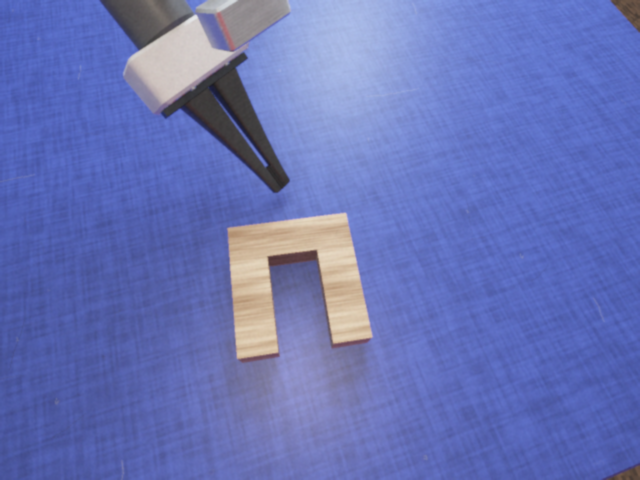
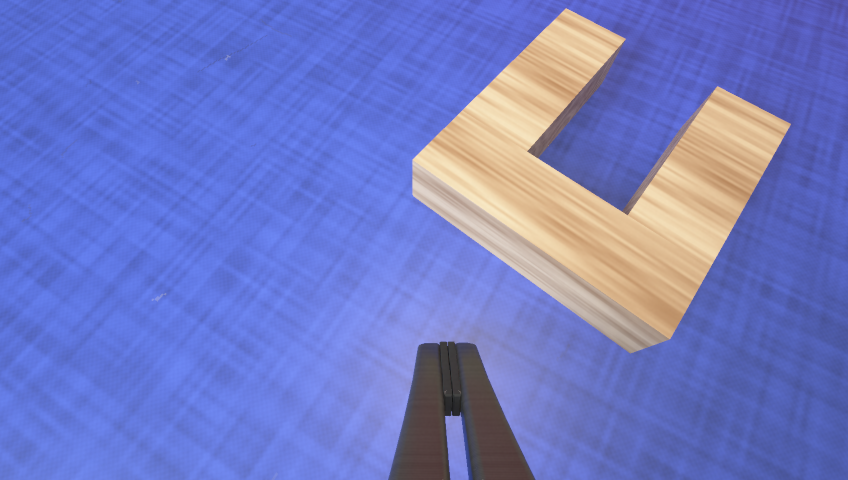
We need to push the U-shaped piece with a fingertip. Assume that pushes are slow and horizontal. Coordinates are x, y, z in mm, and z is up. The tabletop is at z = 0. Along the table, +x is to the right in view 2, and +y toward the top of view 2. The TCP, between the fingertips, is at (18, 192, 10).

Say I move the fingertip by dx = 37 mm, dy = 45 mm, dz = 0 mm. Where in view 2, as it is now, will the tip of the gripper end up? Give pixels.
(543, 226)

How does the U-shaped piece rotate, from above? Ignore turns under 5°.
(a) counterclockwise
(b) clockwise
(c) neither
c
